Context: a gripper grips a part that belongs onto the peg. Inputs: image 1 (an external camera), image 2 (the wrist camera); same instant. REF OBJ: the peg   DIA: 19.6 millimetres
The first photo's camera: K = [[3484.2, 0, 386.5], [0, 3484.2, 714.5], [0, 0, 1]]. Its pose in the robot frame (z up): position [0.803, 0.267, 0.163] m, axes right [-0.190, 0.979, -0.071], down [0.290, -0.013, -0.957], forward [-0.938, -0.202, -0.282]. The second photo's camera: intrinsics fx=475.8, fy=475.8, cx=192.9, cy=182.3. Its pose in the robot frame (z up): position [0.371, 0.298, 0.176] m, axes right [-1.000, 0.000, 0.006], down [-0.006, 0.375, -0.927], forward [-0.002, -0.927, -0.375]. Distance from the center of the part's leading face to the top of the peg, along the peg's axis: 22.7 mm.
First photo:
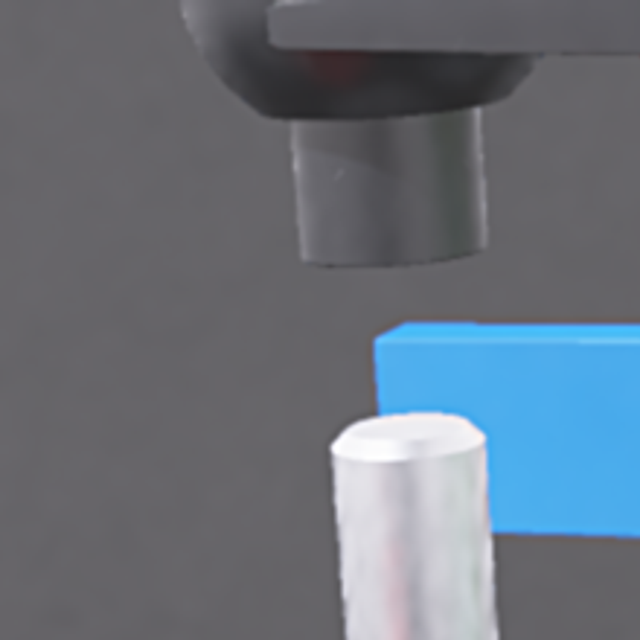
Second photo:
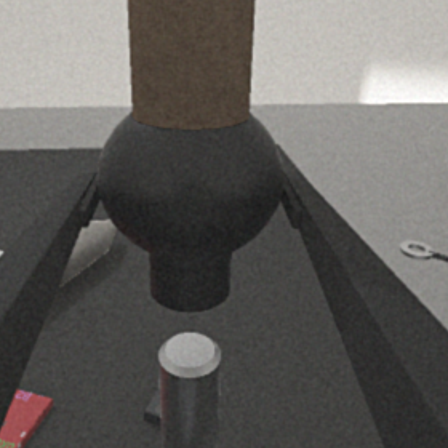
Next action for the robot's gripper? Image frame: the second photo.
It's lined up and straight, so push it straight on.
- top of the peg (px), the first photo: (407, 427)
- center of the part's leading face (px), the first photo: (394, 252)
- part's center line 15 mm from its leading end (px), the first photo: (386, 133)
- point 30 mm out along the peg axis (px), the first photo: (390, 194)
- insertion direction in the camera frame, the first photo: [0.07, 0.96, 0.28]
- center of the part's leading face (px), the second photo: (190, 288)
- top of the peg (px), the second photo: (189, 349)
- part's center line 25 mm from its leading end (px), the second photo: (190, 211)
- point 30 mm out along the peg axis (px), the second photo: (190, 266)
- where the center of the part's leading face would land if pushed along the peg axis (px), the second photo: (189, 349)
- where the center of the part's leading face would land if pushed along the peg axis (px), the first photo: (407, 427)

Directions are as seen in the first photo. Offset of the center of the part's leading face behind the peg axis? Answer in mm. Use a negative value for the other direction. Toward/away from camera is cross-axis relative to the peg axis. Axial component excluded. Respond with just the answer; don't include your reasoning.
0.0
